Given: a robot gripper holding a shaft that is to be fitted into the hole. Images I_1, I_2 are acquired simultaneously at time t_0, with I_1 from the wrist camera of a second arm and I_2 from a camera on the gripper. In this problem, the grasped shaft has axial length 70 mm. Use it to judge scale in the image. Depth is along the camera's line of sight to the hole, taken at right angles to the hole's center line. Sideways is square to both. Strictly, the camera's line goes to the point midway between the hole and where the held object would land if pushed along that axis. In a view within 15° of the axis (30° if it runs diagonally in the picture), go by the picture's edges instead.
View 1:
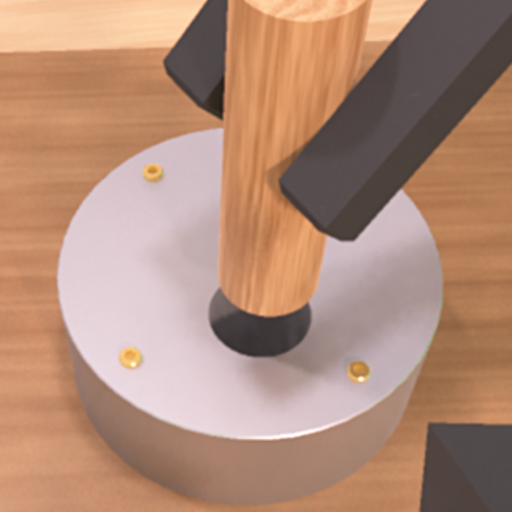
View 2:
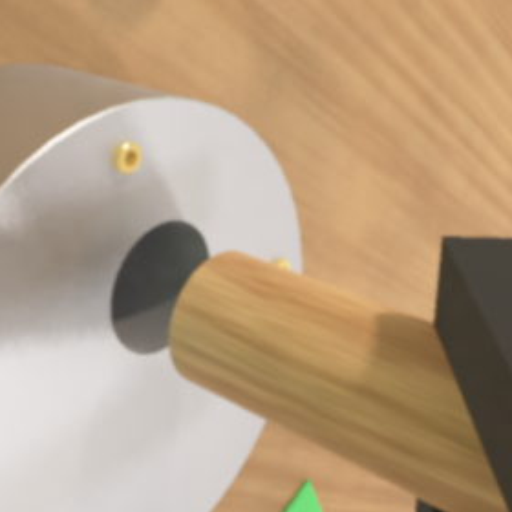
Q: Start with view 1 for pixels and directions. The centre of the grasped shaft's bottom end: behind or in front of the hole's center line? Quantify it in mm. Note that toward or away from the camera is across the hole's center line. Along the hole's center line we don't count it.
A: behind, 0.9 mm

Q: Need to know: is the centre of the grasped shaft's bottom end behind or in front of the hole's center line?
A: behind

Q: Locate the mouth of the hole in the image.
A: (259, 314)

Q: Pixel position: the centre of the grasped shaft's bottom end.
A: (268, 274)

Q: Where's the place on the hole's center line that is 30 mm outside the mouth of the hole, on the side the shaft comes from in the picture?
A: (269, 222)

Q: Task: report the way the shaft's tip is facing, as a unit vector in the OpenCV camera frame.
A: [0.00, 0.46, 0.89]

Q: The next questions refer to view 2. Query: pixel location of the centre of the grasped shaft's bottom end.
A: (217, 316)

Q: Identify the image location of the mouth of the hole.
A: (162, 287)

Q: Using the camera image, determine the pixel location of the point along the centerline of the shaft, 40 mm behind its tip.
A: (454, 420)

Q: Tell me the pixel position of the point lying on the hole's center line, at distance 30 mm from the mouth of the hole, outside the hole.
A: (312, 352)

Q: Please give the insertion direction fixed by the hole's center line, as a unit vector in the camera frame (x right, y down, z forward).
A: [-0.74, -0.23, 0.64]

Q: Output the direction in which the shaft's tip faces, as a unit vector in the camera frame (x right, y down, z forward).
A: [-0.74, -0.23, 0.64]

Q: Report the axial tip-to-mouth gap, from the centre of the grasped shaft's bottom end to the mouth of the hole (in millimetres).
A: 13.0 mm

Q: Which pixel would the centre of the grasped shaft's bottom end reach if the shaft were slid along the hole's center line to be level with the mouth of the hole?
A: (157, 290)

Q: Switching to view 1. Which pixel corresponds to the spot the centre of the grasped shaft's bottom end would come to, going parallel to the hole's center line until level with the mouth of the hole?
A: (264, 311)
